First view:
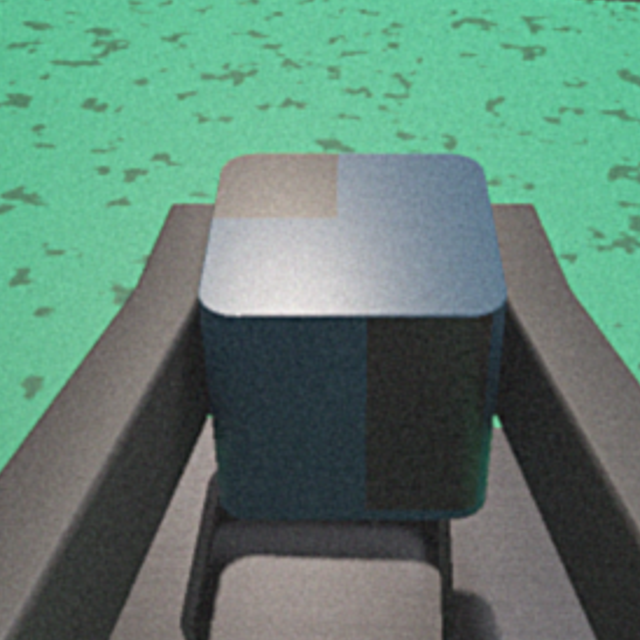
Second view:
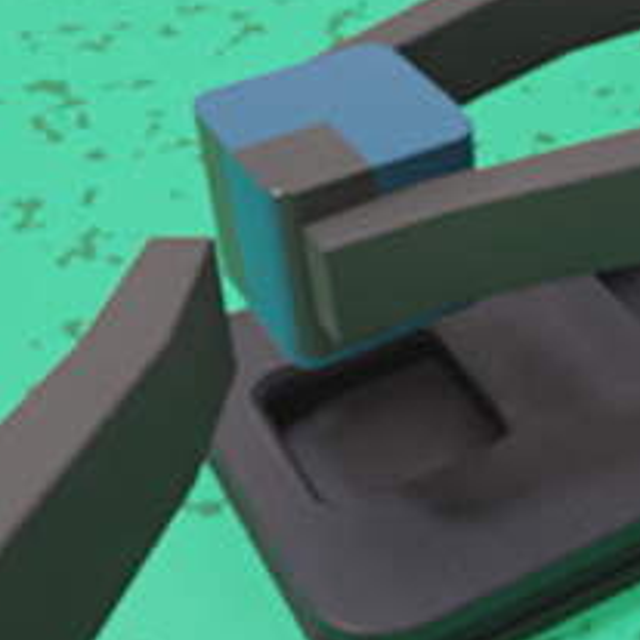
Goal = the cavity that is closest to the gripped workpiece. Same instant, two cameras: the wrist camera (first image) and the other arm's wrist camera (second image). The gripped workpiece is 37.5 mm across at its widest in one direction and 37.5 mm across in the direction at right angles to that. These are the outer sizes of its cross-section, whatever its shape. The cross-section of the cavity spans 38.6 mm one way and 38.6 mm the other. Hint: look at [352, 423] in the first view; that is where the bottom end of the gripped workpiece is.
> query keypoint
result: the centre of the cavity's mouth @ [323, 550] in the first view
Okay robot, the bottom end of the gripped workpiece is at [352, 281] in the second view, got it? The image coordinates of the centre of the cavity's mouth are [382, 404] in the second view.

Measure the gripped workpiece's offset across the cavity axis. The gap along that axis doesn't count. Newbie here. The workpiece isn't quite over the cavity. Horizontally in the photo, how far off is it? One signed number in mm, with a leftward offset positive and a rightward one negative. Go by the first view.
-4.9 mm

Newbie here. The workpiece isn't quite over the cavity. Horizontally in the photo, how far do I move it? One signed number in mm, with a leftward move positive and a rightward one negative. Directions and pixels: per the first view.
+4.9 mm

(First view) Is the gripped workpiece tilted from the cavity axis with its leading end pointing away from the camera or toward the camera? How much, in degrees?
Away, 2°

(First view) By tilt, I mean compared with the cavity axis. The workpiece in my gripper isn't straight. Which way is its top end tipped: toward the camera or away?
Toward the camera.

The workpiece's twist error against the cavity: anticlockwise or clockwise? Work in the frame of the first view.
The twist error is anticlockwise.

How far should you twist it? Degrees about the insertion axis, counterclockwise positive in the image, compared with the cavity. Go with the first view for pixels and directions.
-2
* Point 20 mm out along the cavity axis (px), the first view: [321, 461]
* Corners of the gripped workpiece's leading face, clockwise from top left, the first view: [238, 341], [467, 341], [490, 520], [215, 521]
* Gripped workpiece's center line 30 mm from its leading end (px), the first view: [352, 262]
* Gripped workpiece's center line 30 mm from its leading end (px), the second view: [335, 142]
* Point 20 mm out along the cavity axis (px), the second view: [370, 326]
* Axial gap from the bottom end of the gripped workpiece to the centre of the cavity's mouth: 27.6 mm
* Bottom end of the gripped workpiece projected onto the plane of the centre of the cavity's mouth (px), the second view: [369, 391]
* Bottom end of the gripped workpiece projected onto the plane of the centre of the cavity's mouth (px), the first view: [352, 548]
